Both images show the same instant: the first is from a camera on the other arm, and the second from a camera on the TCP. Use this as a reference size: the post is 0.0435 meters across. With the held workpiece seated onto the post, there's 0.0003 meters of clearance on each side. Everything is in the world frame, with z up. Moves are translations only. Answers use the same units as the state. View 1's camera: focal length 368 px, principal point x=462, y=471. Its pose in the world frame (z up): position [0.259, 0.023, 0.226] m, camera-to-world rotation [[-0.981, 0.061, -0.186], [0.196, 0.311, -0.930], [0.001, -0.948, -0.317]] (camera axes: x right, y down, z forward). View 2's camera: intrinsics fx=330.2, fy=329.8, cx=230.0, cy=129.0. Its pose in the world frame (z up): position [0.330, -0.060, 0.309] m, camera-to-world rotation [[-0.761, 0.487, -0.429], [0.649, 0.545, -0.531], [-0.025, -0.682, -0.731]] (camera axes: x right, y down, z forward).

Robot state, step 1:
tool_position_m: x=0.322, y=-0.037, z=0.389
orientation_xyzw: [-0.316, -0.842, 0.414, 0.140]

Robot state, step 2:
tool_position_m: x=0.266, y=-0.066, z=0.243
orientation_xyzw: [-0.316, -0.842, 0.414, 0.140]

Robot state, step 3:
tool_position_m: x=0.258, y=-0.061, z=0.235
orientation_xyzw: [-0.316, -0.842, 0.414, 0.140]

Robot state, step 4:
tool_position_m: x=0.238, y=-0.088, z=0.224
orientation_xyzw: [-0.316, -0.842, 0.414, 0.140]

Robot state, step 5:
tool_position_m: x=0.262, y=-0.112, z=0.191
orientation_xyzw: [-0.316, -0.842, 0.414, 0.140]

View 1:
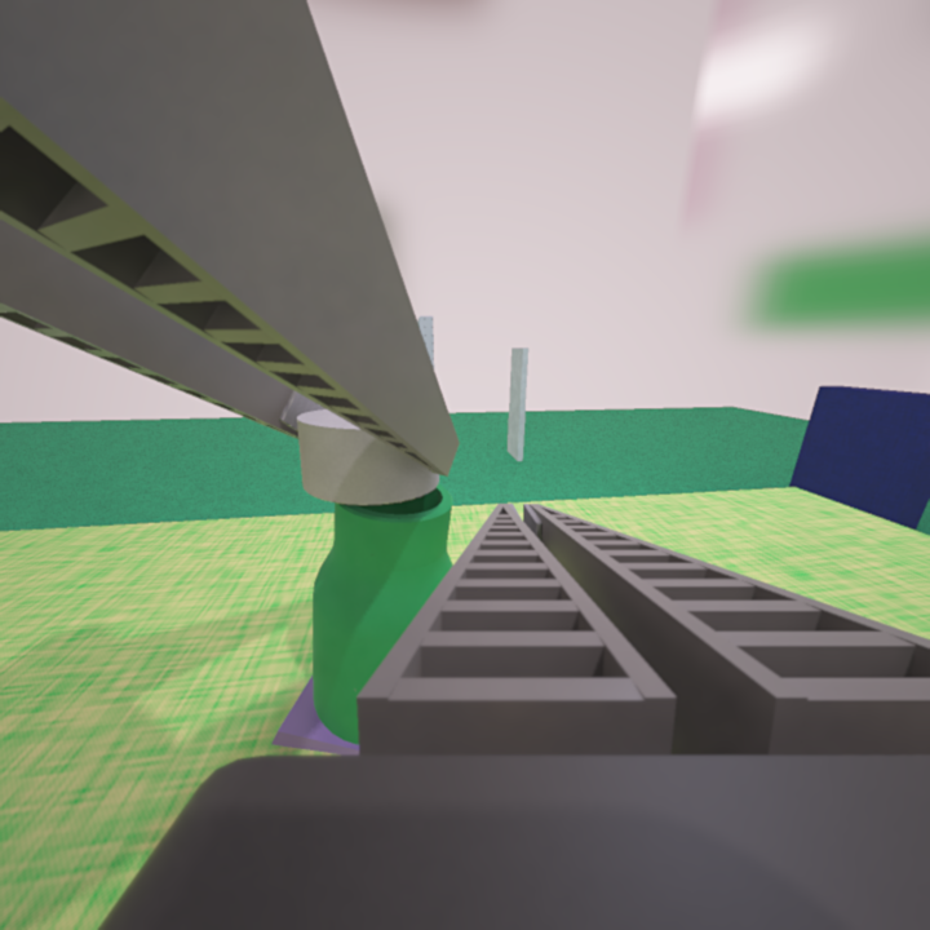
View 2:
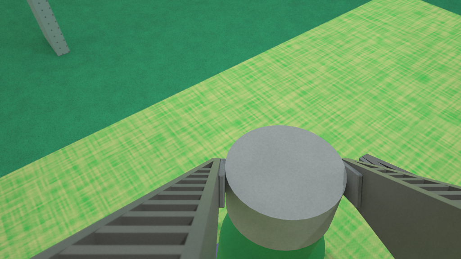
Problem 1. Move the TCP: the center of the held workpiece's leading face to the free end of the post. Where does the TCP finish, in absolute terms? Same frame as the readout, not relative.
x=0.254, y=-0.113, z=0.185

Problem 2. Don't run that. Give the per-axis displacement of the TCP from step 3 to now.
x=0.004, y=-0.051, z=-0.044
